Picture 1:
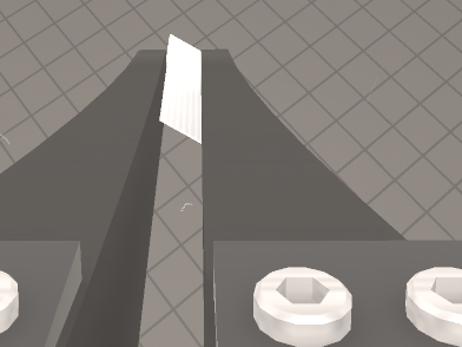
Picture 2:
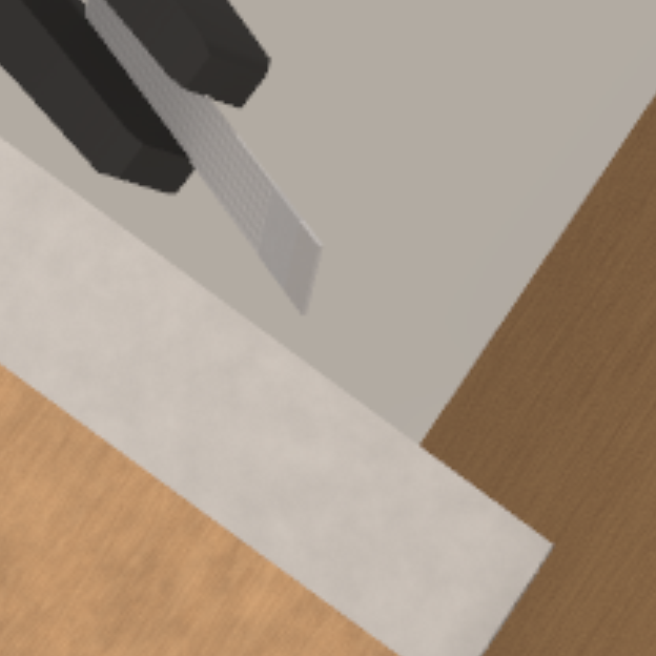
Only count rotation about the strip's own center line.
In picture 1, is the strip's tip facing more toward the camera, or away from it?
away
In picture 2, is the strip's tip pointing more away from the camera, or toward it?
toward
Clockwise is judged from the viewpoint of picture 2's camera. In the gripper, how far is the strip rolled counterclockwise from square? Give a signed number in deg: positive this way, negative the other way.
31
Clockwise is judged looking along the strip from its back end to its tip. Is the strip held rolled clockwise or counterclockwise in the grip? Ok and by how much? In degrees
clockwise, 31°
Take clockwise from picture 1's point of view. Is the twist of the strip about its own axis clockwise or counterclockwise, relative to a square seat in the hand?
clockwise
